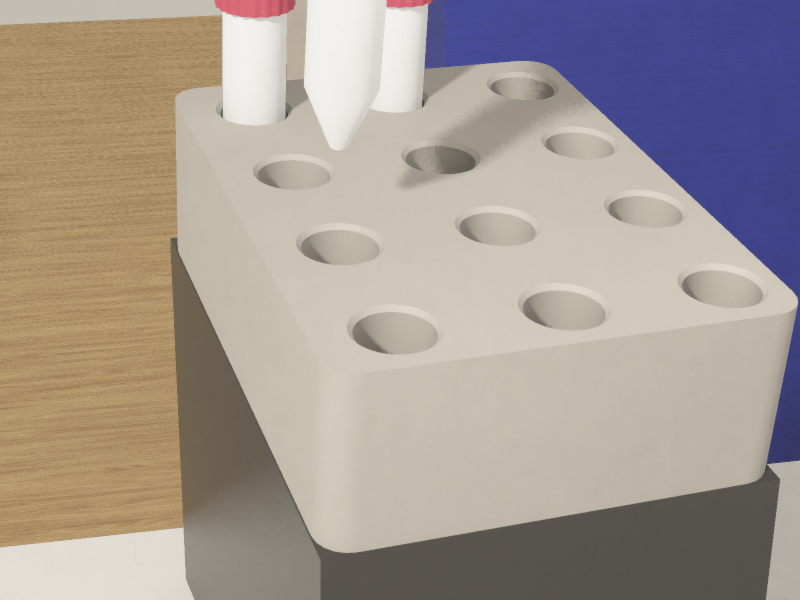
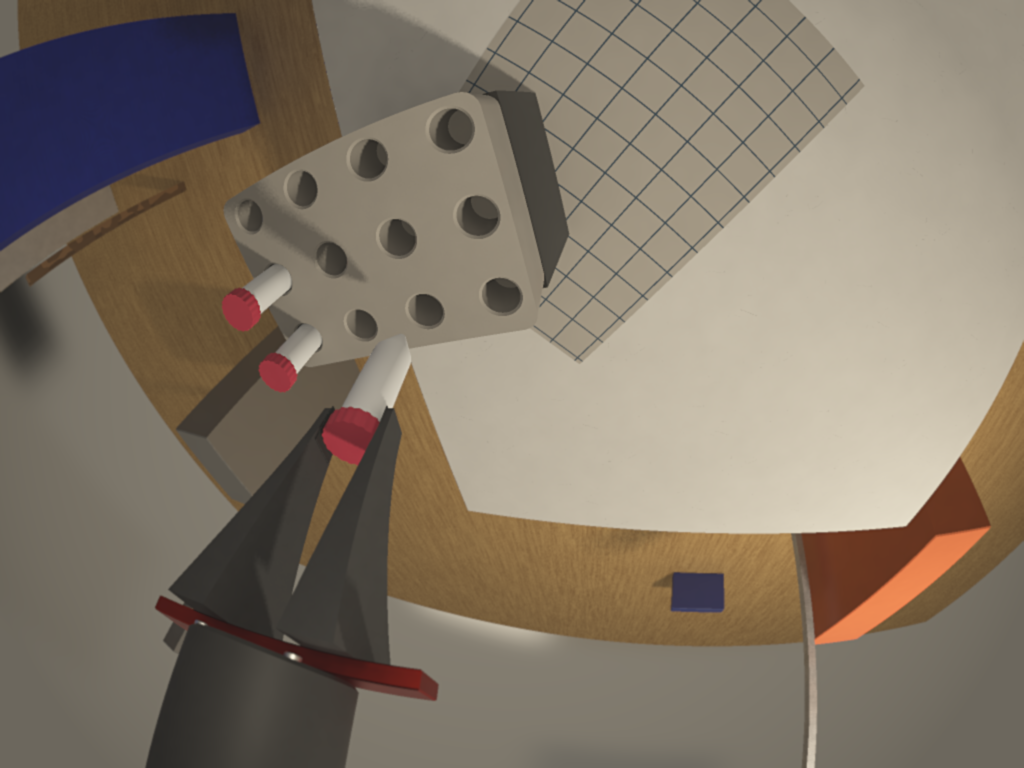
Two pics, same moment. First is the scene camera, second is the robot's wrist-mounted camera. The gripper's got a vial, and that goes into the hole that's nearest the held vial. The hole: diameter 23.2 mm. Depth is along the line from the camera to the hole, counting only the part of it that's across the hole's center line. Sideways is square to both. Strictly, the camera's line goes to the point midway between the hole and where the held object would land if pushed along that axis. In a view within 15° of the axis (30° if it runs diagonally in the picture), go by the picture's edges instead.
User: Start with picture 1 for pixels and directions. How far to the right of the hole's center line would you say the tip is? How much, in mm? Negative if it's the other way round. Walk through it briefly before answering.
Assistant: Tip at [338, 145], hole at [340, 243]
Gap along the axis ≈ 29.4 mm
Pushed straight in, it lands at [335, 235]
Its miss has a component of 5.5 px left
Scale that way ≈ 3.39 px/mm
Offset = 5.5 / 3.39 = 1.6 mm
=> -1.6

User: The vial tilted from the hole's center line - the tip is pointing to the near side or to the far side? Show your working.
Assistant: If it were straight, the vial would be seen about 65° from end-on
It's seen about 60° from end-on
Its back end leans 65 - 60 = 5° to the near side, so its tip points to the far side
=> far side

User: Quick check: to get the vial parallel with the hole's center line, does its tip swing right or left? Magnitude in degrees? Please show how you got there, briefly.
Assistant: Tip at [338, 145]
30 mm back along its center line: [344, 51]
If it were straight, that would be at [342, 47]
The difference has a component of 2.2 px right
At about 3.6 px/mm, that's 2.2 / 3.6 = 0.6 mm
Its back end leans asin(0.6 / 30) = 1° that way, so its tip points left
=> 1 deg right

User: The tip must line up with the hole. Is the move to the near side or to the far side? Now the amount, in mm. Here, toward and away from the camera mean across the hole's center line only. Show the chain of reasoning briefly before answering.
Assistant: Picture 1: tip at [338, 145], hole at [340, 243]
Picture 2: tip at [401, 337], hole at [424, 311]
Let g be the gap along the axis, d the offset away from picture 1's camera, and s the offset to the right in picture 1
s ≈ -1.6 mm
In picture 1 it looks 28.2 mm out along the axis: 0.88 g + 0.47 d = 28.2
In picture 2 it looks -3.2 mm across the axis (right is positive): -0.85 d - 0.52 s = -3.2
Solving: g = 29.5 mm, d = 4.7 mm
=> 4.7 mm to the near side
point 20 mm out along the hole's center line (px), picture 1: [342, 182]
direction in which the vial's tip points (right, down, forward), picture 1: [-0.07, 0.82, 0.57]
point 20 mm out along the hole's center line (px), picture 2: [414, 327]
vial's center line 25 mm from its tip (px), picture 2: [389, 362]
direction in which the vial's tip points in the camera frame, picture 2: [0.05, -0.61, 0.79]
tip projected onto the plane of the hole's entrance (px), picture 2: [417, 312]

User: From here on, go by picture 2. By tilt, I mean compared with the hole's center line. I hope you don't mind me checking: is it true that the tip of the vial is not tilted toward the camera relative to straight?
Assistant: Yes

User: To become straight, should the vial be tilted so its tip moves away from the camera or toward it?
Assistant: It should be tilted so its tip moves toward the camera.

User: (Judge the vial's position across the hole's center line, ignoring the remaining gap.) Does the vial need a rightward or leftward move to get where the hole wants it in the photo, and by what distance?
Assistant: Rightward, 3.2 mm

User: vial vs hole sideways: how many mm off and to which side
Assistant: 3.2 mm, left
